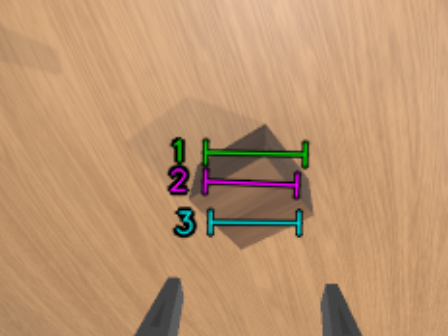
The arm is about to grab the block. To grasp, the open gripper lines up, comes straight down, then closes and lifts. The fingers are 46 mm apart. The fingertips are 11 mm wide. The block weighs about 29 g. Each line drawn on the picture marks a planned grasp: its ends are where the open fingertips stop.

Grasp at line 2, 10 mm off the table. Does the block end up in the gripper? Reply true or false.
false
